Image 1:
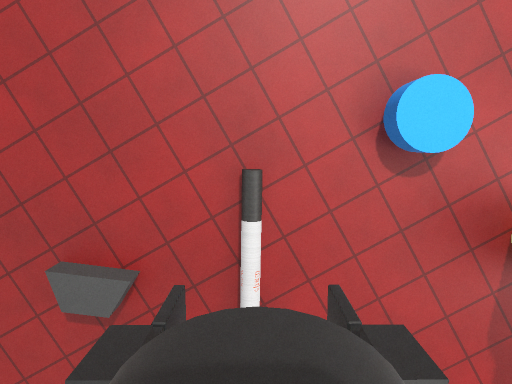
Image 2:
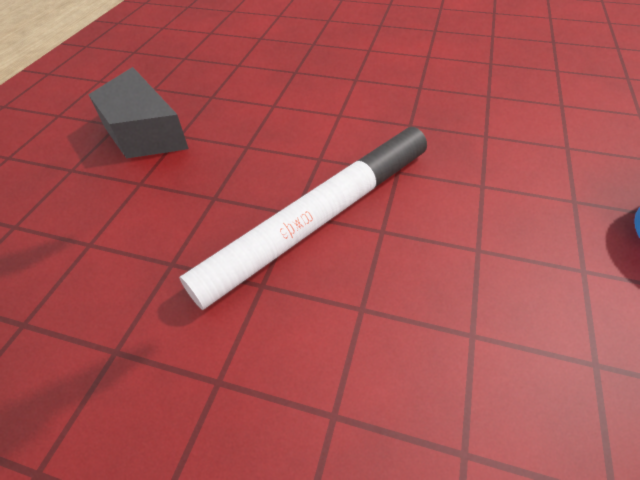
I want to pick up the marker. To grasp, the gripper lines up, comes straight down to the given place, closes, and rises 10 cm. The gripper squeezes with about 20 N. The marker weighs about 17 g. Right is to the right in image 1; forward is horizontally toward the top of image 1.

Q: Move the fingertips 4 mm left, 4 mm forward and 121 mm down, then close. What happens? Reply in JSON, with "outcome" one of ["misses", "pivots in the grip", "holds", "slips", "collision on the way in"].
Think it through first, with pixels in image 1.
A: Open fingertips: (211, 230) and (291, 230)
Their height above the table: 8 mm
Way in: clear.
The fingers overlap it by 9 mm from their tips.
Width at the pads: 16 mm
Once gripped, the pads press on it head-on.
Weight: about 17 g
Center of mass: (250, 255), 21 mm horizontally from the middle of where it's gripped
The pads can hold that.
Answer: {"outcome": "holds"}

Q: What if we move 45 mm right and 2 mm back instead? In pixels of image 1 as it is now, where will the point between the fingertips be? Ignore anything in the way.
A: (355, 309)

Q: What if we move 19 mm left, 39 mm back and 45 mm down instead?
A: (224, 333)
